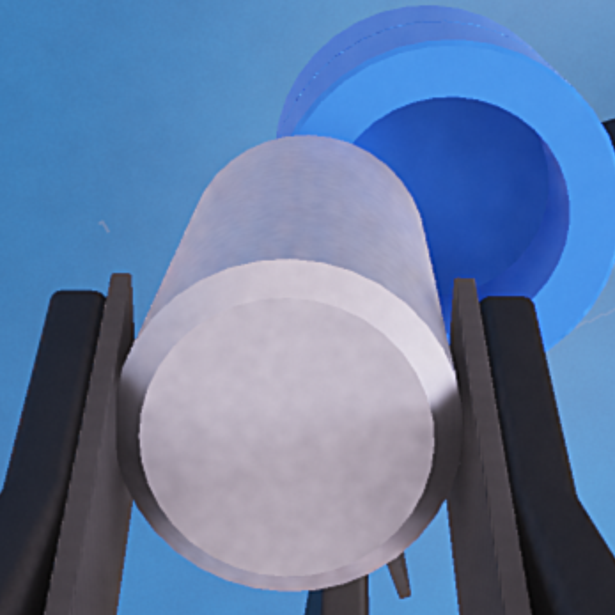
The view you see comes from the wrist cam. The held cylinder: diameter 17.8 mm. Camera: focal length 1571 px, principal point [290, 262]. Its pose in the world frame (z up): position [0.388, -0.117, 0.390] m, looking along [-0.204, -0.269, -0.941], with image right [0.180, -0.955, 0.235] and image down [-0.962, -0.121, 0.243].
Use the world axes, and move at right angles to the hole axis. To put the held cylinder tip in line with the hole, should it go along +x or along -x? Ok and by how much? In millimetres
4.1 mm +x
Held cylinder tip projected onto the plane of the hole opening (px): [306, 246]

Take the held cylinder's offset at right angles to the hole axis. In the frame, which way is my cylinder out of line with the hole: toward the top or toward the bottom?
bottom

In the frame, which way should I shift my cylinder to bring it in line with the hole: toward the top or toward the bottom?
top
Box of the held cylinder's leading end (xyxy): [210, 152, 403, 340]

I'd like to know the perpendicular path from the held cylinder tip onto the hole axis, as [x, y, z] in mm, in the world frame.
[4.1, -9.7, 2.6]

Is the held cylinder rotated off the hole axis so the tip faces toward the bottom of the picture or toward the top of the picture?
Down

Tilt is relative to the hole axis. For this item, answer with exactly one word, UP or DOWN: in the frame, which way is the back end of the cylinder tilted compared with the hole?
UP
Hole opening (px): [447, 217]
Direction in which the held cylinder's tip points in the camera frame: [0.03, -0.24, 0.97]

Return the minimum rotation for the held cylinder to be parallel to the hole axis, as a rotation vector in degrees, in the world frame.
[2, -1, 0]
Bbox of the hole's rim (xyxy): [325, 97, 568, 333]

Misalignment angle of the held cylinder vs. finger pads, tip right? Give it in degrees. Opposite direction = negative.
+1.7
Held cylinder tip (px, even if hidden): [306, 248]
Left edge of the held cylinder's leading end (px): [210, 247]
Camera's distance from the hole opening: 11.9 cm
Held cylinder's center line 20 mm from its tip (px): [299, 320]

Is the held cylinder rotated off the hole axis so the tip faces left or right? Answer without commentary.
Right
